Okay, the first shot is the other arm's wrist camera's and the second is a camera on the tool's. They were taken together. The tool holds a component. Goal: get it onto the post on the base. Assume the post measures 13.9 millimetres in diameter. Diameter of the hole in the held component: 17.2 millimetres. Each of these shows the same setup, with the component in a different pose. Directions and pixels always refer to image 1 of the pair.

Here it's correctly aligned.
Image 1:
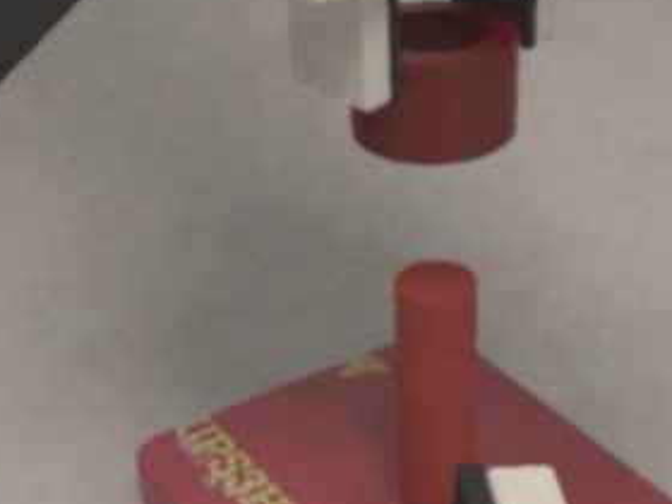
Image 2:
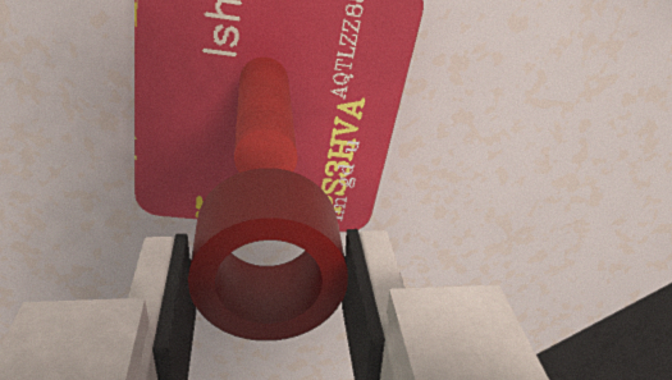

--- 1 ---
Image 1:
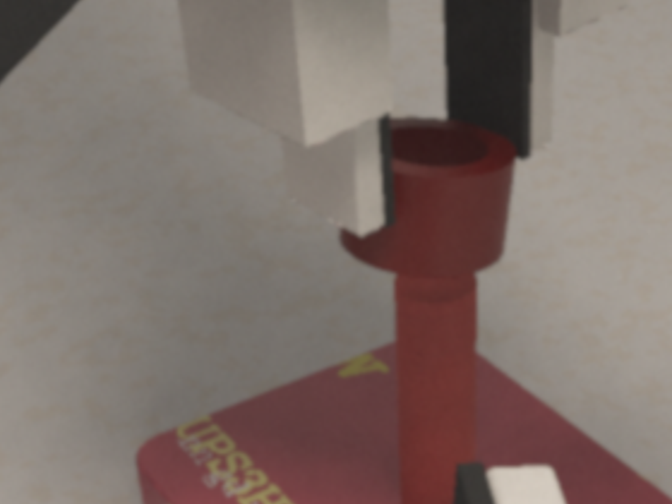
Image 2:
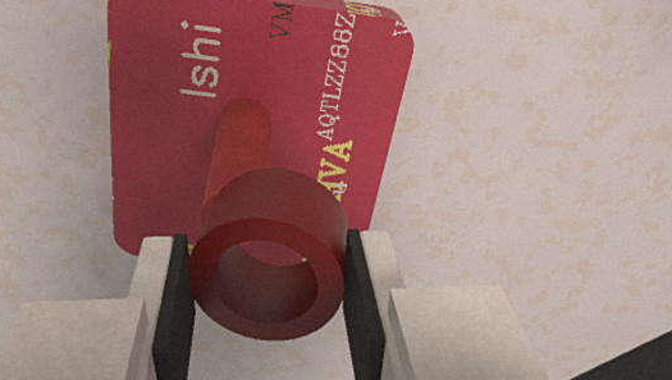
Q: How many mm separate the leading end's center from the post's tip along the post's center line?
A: 13.5 mm

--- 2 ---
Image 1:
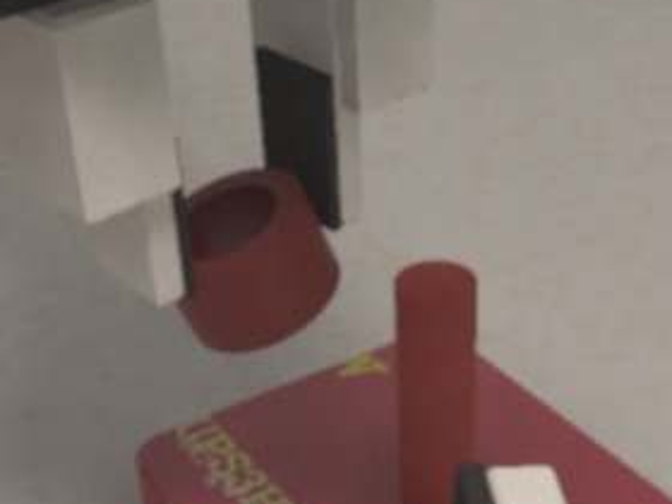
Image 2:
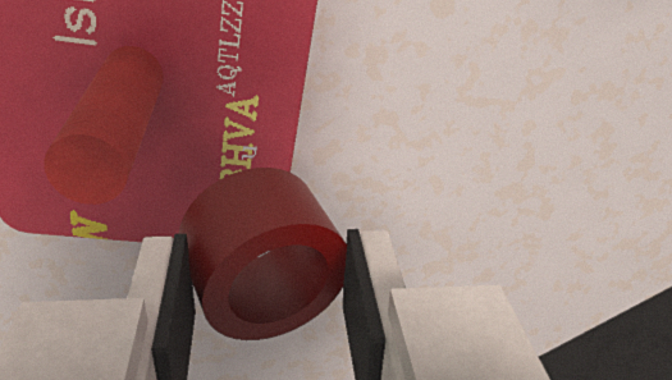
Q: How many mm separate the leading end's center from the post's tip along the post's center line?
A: 4.9 mm
